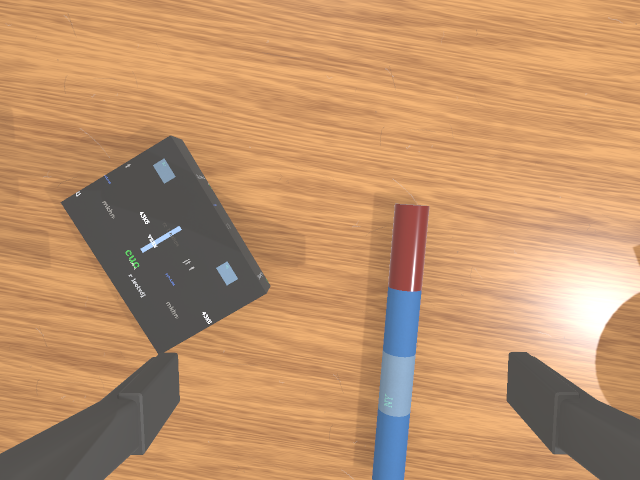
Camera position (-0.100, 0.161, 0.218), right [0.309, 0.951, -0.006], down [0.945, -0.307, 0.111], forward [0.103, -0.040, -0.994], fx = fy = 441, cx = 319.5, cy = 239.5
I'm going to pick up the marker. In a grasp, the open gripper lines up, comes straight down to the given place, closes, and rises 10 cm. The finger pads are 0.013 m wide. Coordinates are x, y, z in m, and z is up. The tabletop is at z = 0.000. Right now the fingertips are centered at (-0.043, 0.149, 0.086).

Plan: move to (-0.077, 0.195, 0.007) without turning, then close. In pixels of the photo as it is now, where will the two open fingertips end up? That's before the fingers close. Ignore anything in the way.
(298, 213) and (512, 212)

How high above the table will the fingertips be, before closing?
0.007 m

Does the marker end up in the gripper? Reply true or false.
true
